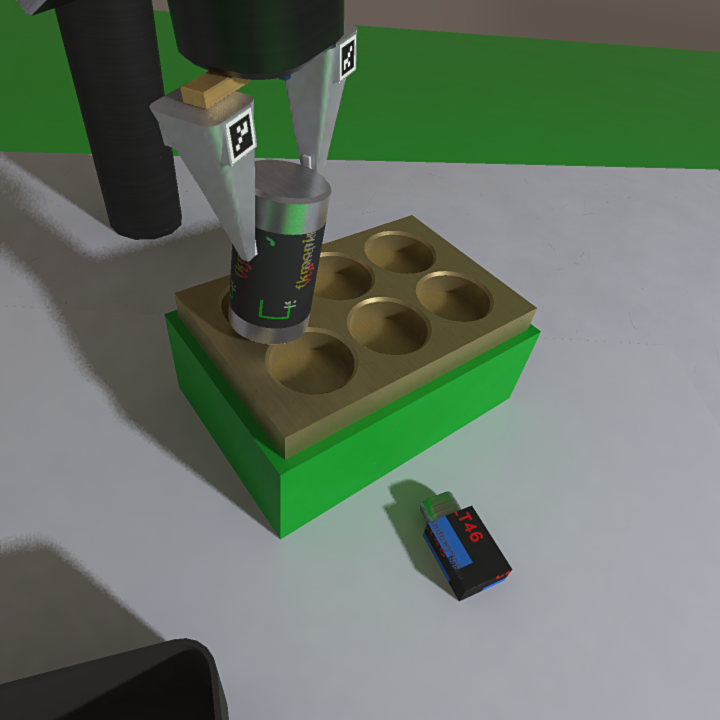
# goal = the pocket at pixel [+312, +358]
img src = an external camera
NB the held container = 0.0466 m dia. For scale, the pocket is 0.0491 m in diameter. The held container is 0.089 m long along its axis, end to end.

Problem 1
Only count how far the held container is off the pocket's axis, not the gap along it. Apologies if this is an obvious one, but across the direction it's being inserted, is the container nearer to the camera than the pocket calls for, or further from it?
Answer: further
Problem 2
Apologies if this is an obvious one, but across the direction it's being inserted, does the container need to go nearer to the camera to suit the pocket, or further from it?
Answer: nearer
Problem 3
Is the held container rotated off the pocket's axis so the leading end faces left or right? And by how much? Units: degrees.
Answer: left, 5.8°
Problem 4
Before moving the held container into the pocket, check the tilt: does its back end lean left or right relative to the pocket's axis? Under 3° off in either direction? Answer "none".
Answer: right
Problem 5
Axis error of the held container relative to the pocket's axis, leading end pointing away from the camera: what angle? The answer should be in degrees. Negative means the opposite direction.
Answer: -4.7
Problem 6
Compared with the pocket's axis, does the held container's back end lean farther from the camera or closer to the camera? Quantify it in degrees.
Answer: farther, 4.7°
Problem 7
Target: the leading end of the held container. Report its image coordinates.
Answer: [268, 321]
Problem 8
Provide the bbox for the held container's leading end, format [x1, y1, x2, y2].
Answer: [232, 300, 304, 344]
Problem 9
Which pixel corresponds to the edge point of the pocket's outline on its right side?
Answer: [354, 359]
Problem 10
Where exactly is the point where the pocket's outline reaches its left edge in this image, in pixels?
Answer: [268, 358]
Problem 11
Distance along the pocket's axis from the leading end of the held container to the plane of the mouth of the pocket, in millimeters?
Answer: 4.0 mm
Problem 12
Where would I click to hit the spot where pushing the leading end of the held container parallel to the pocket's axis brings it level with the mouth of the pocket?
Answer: [268, 326]
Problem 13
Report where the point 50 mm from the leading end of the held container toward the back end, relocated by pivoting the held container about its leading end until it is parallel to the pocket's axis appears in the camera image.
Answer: [267, 250]
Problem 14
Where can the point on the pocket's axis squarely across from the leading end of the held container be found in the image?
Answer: [312, 353]
